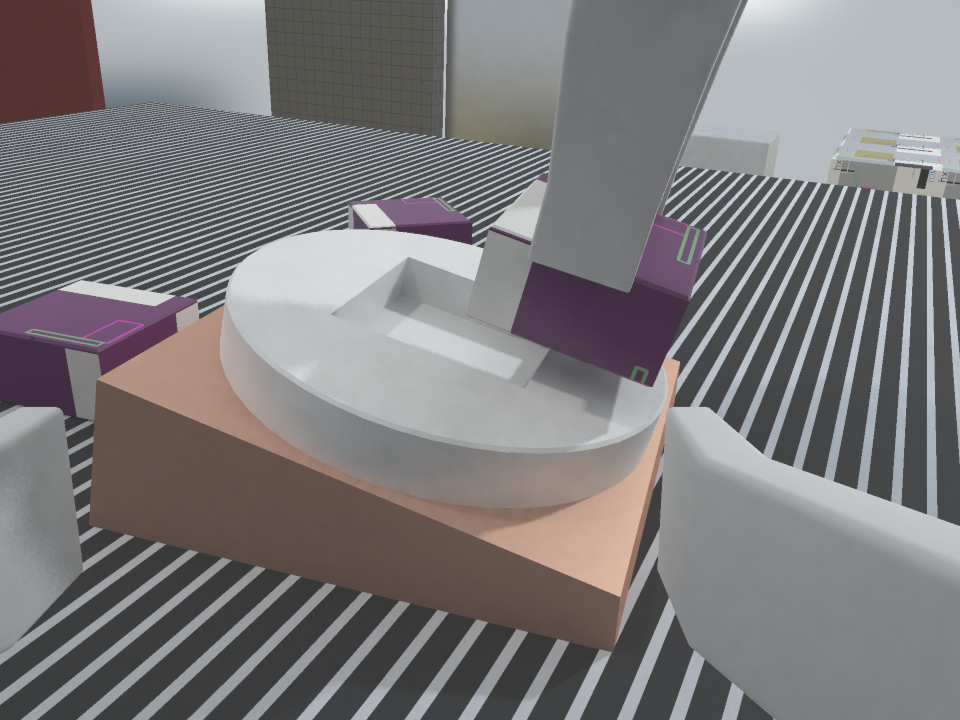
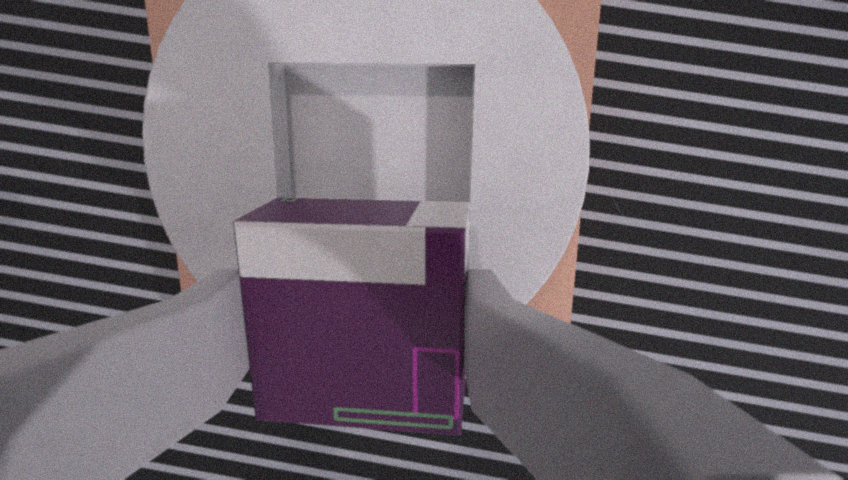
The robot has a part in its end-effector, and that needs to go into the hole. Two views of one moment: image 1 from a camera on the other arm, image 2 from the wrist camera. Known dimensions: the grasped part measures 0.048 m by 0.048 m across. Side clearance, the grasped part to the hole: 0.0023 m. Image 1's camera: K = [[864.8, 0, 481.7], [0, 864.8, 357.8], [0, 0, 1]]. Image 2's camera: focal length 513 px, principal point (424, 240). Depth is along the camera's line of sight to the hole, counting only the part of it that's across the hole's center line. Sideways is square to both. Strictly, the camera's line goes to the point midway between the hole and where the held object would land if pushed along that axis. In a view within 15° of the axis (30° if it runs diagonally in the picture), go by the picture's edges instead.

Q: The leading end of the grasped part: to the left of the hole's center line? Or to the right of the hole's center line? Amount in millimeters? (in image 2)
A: Right, 17.0 mm

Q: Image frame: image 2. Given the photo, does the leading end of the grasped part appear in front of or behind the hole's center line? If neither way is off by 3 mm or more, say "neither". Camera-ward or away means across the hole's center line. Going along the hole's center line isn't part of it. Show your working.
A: Image 2: leading end at (375, 289), hole at (372, 167)
Image 1: leading end at (577, 313), hole at (459, 315)
Let g be the gap along the axis, d the offset away from image 2's camera, and s the offset to the right in image 2
s ≈ 17.0 mm
In image 2 it looks 20.4 mm out along the axis: 0.2 g + 0.93 d - 0.3 s = 20.4
In image 1 it looks 8.3 mm out along the axis: 0.91 g - 0.29 d + 0.3 s = 8.3
Solving: g = 11.5 mm, d = 25.0 mm
Answer: Behind

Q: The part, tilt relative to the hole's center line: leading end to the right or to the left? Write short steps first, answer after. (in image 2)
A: Leading end at (375, 289)
20 mm back along its center line: (356, 323)
If it were straight, that would be at (361, 322)
The difference has a component of 4.1 px to the left
At about 4.49 px/mm, that's 4.1 / 4.49 = 0.9 mm
Its tail end leans asin(0.9 / 20) = 3° that way, so its leading end points to the right
Answer: Right

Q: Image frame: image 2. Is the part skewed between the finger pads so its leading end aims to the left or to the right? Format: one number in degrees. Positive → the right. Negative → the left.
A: 7

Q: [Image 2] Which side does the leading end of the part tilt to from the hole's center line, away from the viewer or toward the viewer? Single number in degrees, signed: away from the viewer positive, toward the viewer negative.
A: -3

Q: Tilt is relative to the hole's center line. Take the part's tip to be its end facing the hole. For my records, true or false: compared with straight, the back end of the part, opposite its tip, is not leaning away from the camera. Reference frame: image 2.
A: False

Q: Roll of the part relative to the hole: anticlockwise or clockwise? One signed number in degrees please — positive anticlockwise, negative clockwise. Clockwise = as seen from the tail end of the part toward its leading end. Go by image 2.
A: 1
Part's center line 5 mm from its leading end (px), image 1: (583, 297)
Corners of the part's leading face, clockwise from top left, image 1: (519, 253), (671, 310), (648, 387), (468, 317)
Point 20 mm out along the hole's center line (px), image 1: (477, 247)
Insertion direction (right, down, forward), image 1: [-0.24, 0.86, 0.45]
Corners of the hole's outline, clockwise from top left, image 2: (267, 62), (475, 63), (468, 264), (281, 259)
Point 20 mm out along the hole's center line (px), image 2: (359, 179)
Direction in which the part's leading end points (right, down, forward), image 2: [0.12, -0.29, 0.95]
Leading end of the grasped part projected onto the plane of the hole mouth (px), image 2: (380, 275)
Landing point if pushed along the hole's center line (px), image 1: (564, 350)
